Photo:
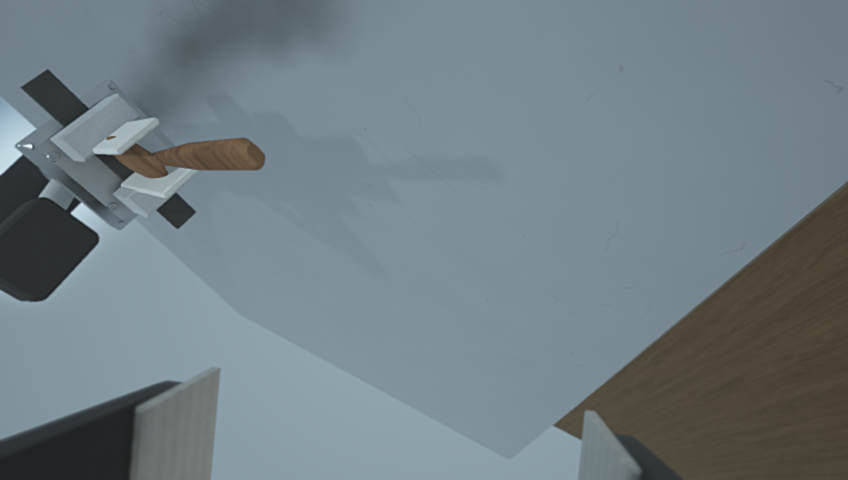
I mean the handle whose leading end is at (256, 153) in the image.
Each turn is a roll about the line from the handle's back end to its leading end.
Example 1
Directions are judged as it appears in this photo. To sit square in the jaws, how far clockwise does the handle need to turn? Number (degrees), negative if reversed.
4.6
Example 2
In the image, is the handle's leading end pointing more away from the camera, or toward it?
Toward
